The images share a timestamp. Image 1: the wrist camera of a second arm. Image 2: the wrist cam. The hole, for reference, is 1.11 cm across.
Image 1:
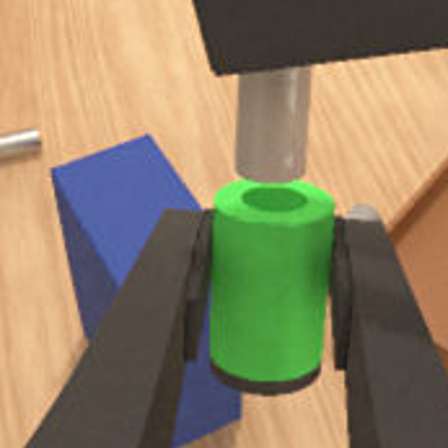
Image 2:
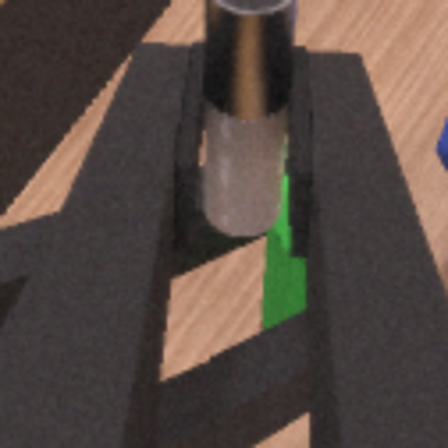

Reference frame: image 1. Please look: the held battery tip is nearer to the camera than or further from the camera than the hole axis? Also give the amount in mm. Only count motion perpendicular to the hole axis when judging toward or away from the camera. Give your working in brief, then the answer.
Image 1: tip at [269, 172], hole at [274, 198]
Image 2: tip at [242, 207], hole at [337, 211]
Let g be the gap along the axis, d the offset away from image 1's camera, and s the offset to the right in image 1
s ≈ -1.0 mm
In image 1 it looks 3.9 mm out along the axis: 0.92 g + 0.39 d = 3.9
In image 2 it looks -12.7 mm across the axis (right is positive): 0.76 d + 0.64 s = -12.7
Solving: g = 11.0 mm, d = -15.9 mm
Final answer: nearer, 15.9 mm

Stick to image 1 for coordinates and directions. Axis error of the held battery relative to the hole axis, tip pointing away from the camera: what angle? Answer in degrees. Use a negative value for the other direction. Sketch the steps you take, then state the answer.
Tip at [269, 172]
10 mm back along its center line: [273, 107]
If it were straight, that would be at [273, 107]
The difference has a component of 0.0 px nearer to the camera
At about 2.1 px/mm, that's 0.0 / 2.1 = 0.0 mm
Its tail end leans asin(0.0 / 10) = 0° that way
Final answer: 0

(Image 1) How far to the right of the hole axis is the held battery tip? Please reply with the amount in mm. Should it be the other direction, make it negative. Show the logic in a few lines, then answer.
Tip at [269, 172], hole at [274, 198]
Gap along the axis ≈ 11.0 mm
Pushed straight in, it lands at [266, 239]
Its miss has a component of 6.2 px to the left
Scale that way ≈ 6.36 px/mm
Offset = 6.2 / 6.36 = 1.0 mm
Final answer: -1.0
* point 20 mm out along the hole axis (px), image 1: [281, 83]
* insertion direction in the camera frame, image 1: [-0.06, 0.97, 0.23]
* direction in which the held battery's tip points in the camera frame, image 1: [-0.06, 0.97, 0.23]
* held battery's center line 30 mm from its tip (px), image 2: [248, 62]
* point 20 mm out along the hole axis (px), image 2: [348, 126]
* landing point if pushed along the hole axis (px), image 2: [240, 251]
